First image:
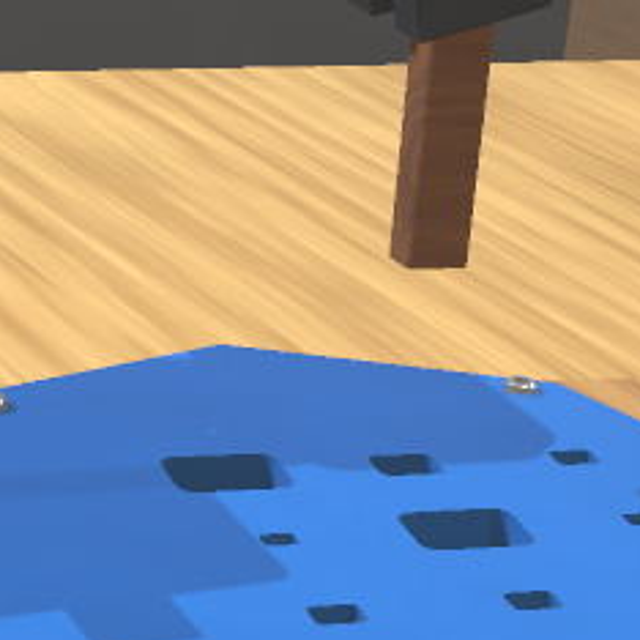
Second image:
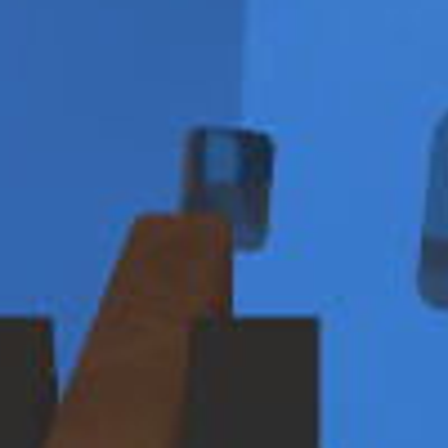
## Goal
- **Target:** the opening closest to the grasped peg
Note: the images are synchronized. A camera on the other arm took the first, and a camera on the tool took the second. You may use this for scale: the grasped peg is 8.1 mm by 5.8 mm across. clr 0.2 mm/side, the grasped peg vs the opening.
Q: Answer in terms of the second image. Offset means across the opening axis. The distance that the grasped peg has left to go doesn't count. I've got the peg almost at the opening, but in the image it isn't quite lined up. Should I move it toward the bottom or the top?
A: bottom

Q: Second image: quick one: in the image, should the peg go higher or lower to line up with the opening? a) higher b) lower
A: b

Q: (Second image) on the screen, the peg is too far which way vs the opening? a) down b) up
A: b

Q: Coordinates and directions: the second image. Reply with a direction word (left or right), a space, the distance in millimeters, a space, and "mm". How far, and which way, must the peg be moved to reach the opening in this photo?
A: right 1.6 mm

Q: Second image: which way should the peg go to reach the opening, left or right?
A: right

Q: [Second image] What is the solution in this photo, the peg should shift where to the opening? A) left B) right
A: B

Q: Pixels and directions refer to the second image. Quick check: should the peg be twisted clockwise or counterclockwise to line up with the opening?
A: clockwise

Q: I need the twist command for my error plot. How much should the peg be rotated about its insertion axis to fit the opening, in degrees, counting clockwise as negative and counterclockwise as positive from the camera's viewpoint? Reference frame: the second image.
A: -5.3°
